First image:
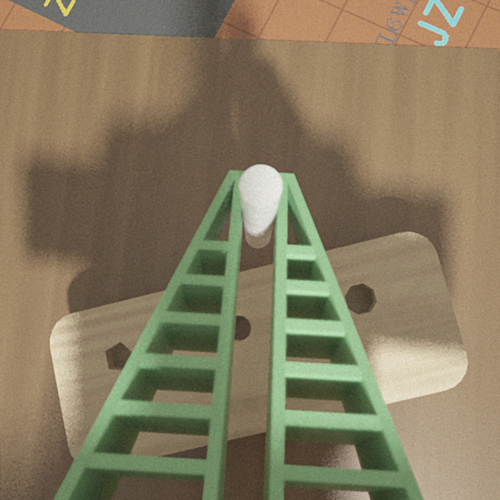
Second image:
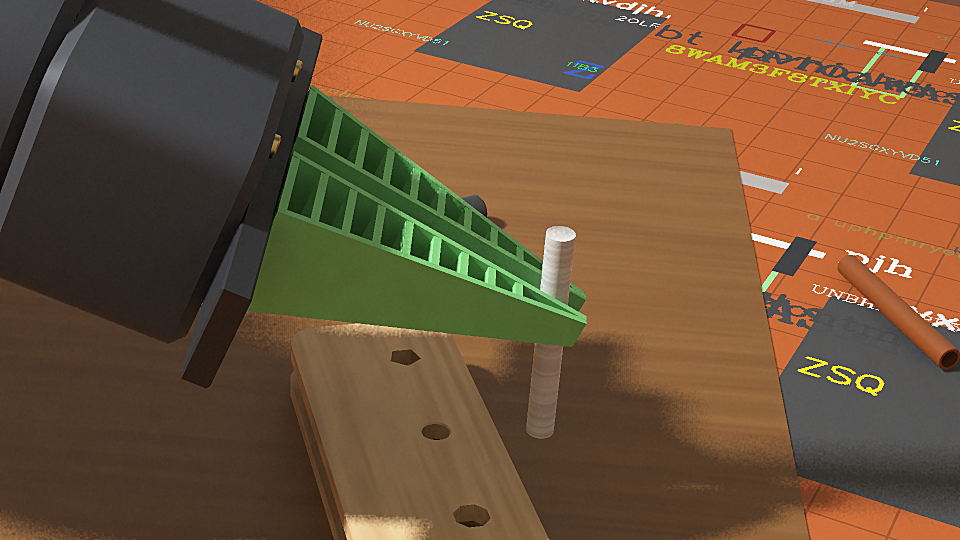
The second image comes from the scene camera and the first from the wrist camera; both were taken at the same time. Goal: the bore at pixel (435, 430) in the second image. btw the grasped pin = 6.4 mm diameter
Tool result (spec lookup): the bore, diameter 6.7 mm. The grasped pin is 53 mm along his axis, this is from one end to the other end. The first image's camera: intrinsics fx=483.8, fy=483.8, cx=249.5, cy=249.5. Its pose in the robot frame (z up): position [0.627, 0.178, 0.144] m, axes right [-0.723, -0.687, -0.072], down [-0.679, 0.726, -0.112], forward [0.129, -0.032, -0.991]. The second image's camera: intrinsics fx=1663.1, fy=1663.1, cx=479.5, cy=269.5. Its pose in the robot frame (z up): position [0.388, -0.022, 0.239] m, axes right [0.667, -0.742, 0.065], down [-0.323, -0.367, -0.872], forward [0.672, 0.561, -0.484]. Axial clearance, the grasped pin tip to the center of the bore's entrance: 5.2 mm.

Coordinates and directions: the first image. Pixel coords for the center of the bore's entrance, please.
(238, 328)

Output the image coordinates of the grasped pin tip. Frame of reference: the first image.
(258, 235)

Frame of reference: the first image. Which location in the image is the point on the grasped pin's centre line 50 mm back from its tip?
(260, 191)

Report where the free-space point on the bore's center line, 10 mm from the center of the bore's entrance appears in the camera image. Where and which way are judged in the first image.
(234, 330)

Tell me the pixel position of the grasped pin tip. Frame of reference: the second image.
(539, 429)

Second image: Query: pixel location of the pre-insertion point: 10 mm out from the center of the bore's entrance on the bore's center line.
(438, 395)

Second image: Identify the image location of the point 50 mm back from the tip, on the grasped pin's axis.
(559, 247)

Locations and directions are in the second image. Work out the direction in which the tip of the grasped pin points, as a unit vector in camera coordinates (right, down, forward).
[-0.07, 0.84, 0.54]

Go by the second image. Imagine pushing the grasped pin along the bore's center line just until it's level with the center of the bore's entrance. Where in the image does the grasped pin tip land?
(538, 448)

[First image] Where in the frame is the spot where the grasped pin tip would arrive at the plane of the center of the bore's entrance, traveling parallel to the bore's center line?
(259, 238)

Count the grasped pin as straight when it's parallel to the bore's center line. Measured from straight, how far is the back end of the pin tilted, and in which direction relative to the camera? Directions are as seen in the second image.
4°, toward the camera

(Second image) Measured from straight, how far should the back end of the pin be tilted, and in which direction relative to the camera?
4°, away from the camera

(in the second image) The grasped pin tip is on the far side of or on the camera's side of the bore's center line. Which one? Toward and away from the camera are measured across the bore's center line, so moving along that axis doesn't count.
camera's side

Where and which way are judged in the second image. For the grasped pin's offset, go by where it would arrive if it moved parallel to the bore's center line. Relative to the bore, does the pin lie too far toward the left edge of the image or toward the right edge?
It lies too far toward the right edge.

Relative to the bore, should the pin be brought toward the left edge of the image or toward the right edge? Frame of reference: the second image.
It should be brought toward the left edge.

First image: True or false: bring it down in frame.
True

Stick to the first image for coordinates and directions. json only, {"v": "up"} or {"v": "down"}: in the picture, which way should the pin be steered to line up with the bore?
{"v": "down"}
